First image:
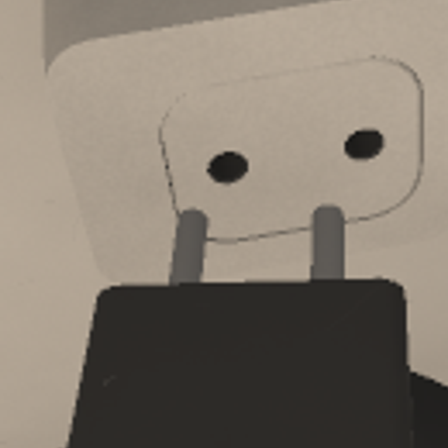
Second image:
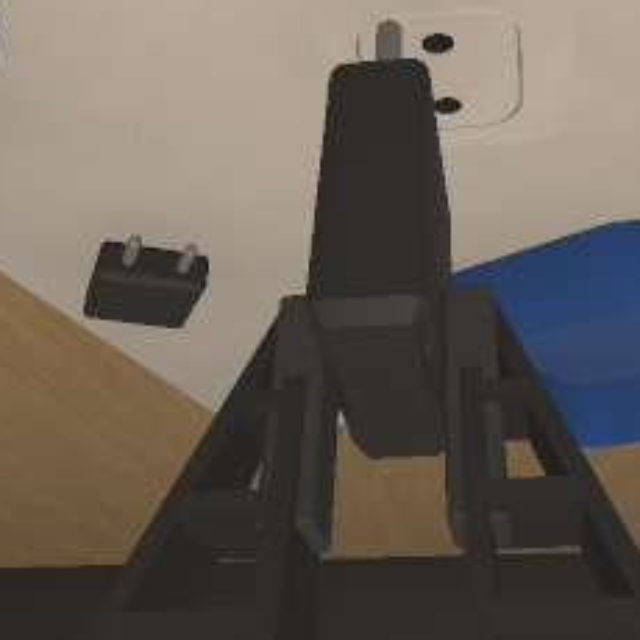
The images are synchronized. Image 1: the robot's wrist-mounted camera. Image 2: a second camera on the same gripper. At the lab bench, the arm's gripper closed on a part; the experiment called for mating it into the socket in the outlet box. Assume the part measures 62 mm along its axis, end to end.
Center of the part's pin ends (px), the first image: [260, 215]
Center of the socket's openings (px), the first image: [296, 156]
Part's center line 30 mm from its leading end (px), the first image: [248, 386]
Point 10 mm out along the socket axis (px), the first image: [309, 205]
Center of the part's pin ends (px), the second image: [397, 70]
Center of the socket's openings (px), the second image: [442, 76]
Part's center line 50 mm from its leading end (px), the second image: [389, 316]
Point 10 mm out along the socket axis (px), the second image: [444, 122]
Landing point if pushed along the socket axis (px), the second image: [397, 59]
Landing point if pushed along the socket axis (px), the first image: [257, 204]
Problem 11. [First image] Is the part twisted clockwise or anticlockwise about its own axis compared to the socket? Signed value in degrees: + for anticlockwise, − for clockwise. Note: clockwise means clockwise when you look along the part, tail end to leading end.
0
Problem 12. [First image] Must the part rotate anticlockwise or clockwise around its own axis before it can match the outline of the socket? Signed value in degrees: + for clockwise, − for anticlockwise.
0
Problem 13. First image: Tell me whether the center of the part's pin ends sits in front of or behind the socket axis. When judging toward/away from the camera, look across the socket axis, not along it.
Behind
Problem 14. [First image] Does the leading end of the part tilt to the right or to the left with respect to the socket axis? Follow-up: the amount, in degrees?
Right, 11 deg
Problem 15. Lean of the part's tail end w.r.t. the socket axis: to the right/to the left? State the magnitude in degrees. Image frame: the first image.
Left, 11 deg
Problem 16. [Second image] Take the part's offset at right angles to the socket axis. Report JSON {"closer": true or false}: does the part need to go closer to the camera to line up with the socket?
{"closer": false}
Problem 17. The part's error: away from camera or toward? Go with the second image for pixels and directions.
Toward the camera.
